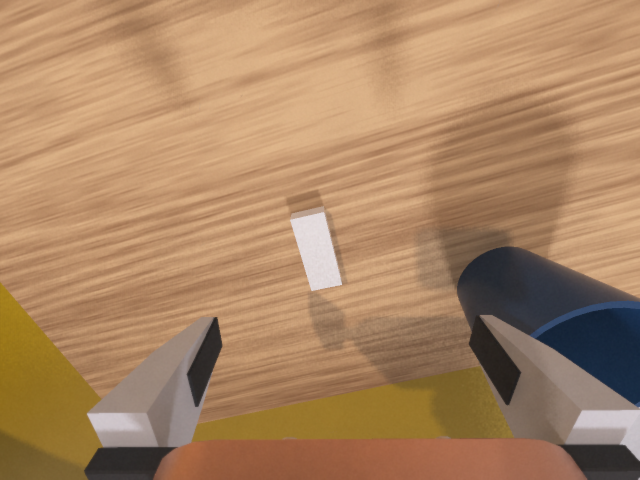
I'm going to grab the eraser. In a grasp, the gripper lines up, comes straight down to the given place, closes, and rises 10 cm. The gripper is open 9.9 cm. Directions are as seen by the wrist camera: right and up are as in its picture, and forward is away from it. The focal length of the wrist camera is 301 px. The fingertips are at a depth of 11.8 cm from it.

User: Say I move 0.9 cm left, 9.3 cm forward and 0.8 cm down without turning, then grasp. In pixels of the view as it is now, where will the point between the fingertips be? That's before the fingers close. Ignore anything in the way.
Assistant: (321, 302)

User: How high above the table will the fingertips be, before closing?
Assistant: 0.4 cm

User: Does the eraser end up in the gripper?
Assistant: No
